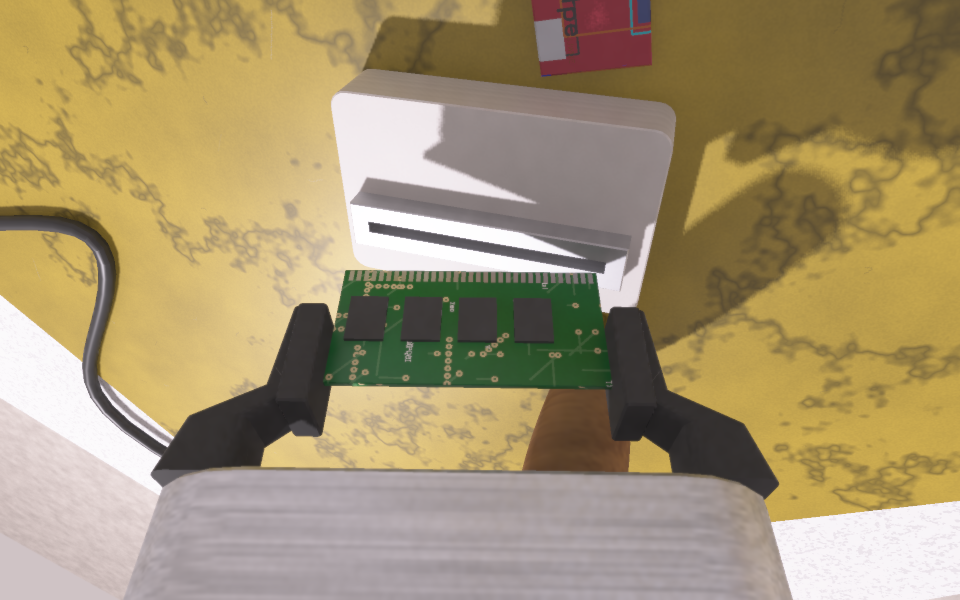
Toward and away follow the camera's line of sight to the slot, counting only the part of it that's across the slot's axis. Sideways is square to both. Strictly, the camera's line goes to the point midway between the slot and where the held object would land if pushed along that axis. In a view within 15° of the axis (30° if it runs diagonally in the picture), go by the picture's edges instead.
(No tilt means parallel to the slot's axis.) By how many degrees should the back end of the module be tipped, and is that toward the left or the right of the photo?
18°, toward the left.
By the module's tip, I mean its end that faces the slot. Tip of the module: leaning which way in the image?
Left
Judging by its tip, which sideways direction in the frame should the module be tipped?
Right
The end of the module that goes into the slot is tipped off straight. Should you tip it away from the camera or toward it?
away
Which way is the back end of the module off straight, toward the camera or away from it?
Away from the camera, by 5°.
